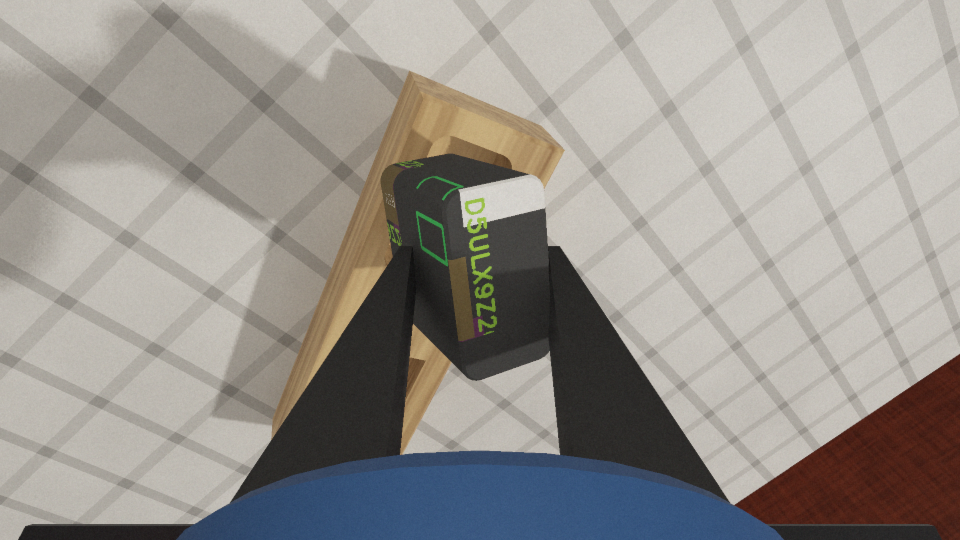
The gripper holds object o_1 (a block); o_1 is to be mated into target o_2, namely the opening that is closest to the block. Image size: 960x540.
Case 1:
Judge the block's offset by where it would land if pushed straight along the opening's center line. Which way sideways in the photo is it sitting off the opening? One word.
left
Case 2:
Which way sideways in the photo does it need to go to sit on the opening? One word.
right
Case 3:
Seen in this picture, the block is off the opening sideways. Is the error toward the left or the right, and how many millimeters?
Toward the left, 5.7 mm
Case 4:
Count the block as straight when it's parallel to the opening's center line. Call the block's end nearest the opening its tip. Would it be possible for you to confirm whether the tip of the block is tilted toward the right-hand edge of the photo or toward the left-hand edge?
It is tilted toward the left-hand edge.
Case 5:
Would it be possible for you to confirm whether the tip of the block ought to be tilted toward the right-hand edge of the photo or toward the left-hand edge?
It ought to be tilted toward the right-hand edge.
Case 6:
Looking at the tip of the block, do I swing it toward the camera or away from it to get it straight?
Toward
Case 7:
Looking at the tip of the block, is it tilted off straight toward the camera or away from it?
Away
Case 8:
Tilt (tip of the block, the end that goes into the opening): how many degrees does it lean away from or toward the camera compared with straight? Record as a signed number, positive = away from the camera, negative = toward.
9°
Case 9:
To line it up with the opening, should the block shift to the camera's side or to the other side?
the other side
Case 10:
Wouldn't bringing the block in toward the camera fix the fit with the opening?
No
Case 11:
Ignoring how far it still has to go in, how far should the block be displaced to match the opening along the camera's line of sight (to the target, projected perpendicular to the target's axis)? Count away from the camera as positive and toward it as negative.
+2.1 mm
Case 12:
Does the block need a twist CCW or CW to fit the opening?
It needs a 27° twist CW.
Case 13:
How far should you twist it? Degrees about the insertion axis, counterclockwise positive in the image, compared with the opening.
-27
